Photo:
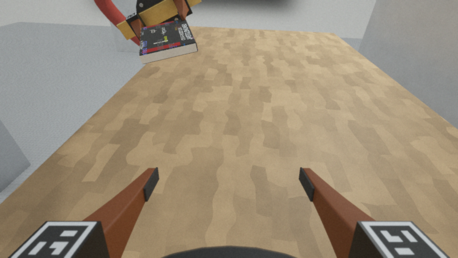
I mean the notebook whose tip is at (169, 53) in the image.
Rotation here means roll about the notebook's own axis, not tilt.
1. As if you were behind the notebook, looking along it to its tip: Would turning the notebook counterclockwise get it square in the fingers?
no
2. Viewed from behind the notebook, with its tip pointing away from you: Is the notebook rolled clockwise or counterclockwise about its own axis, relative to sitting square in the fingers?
counterclockwise
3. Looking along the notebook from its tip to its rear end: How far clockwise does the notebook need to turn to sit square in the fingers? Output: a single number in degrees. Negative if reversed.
-14
